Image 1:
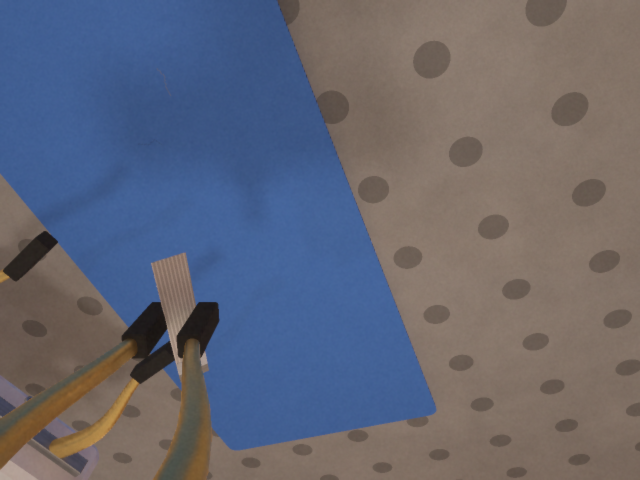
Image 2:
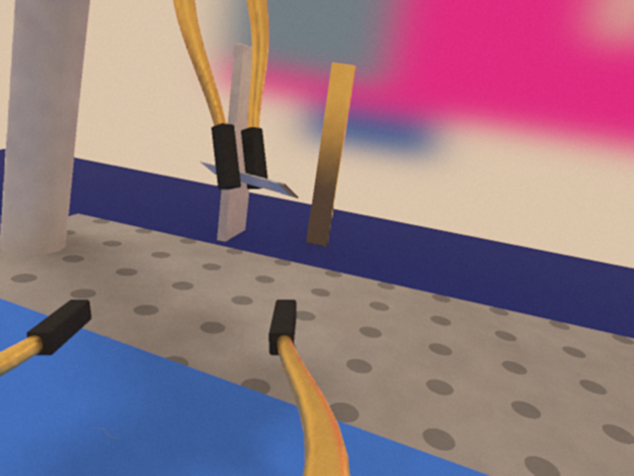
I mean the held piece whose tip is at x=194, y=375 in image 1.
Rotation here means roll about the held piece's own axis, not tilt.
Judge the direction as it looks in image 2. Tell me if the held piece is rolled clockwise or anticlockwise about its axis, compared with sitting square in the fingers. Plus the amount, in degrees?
31.2° clockwise
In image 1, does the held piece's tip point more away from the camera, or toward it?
Away
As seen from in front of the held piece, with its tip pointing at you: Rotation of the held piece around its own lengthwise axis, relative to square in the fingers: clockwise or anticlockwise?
Clockwise
